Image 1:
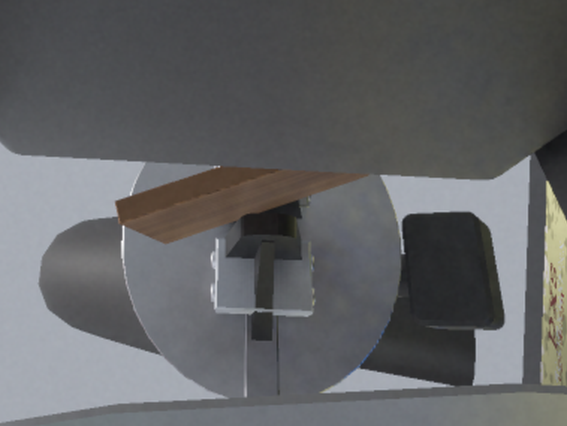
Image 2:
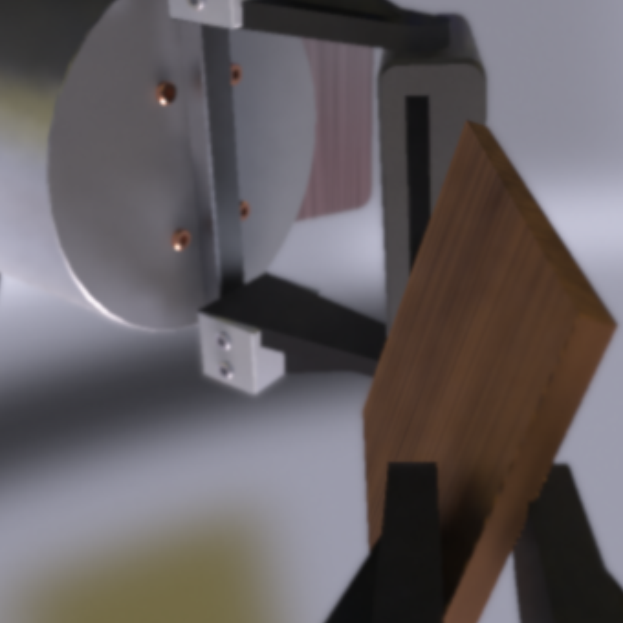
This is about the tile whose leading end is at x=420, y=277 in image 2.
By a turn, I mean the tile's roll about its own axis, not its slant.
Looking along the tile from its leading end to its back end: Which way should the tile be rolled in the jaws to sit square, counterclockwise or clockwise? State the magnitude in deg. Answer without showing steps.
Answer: Clockwise, 19 degrees
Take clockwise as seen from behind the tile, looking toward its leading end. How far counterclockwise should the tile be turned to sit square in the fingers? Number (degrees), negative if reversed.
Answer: 19
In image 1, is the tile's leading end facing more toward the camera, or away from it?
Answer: Toward
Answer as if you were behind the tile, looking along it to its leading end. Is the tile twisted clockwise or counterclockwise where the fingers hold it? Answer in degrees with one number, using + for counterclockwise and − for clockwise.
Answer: -19
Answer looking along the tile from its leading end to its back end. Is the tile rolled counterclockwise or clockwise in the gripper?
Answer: Counterclockwise
